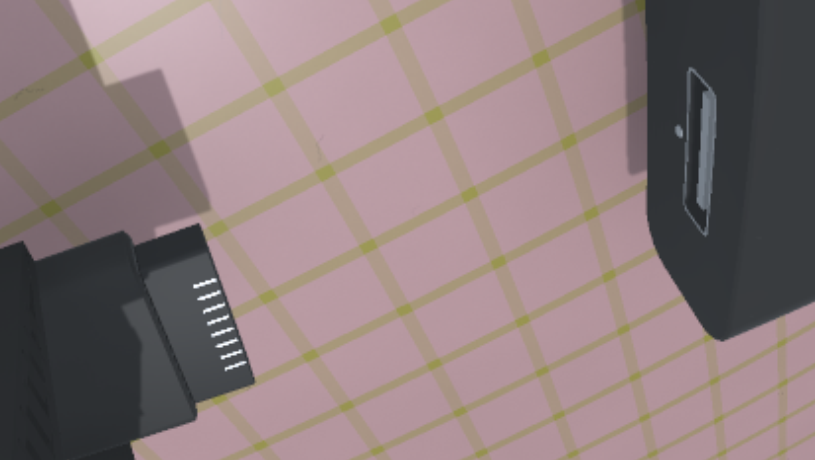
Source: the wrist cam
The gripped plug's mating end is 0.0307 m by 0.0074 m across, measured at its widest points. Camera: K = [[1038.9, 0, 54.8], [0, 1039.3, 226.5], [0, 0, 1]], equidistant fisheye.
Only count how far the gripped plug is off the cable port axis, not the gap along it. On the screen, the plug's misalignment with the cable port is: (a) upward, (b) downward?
(a) upward
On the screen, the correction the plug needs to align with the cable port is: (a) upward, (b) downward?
(b) downward
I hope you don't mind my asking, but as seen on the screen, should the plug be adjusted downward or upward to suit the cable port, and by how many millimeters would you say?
Downward, 2.5 mm
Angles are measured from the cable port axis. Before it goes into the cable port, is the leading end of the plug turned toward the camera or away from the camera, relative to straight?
away
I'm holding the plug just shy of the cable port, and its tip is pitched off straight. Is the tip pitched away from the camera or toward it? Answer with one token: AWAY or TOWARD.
AWAY
